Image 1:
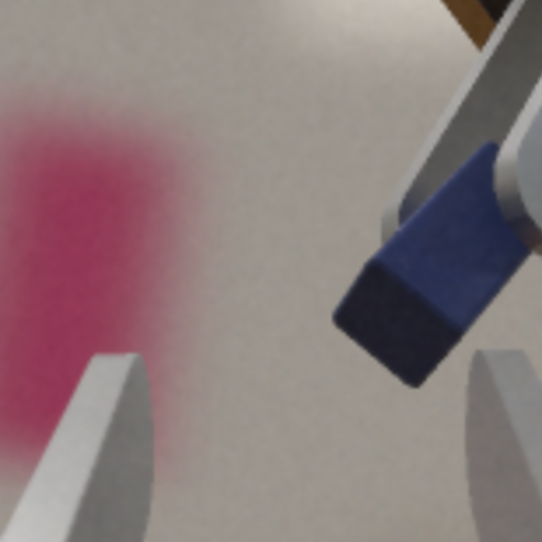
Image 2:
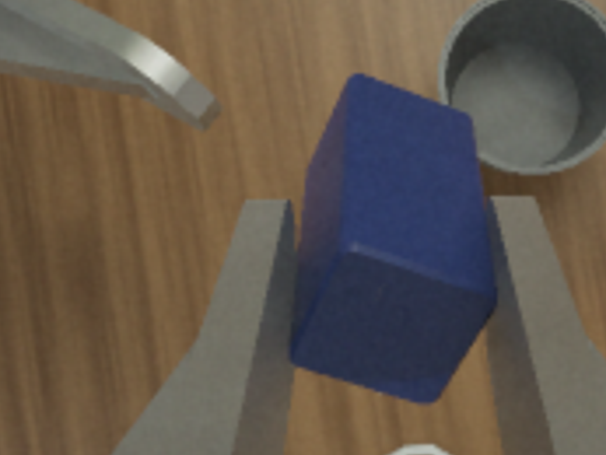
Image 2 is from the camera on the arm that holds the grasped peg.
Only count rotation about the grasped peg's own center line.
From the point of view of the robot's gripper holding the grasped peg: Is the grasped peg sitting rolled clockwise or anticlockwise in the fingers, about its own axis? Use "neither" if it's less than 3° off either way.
clockwise

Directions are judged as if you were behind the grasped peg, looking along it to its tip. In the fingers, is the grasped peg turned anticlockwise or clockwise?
clockwise

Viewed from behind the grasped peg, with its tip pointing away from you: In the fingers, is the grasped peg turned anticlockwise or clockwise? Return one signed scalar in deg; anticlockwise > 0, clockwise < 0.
-23.8

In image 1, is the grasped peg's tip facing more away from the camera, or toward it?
toward
